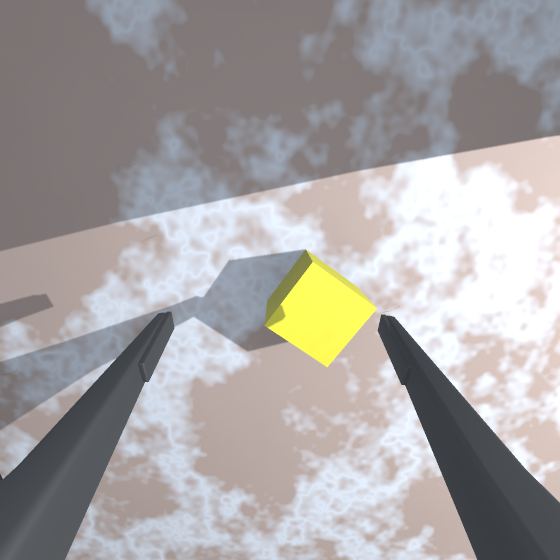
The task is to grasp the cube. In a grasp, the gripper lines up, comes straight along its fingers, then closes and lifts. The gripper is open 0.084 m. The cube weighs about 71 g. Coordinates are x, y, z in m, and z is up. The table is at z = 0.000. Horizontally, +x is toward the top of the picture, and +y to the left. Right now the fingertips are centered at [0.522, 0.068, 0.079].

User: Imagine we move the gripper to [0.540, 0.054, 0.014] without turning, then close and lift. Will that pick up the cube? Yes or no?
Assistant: No
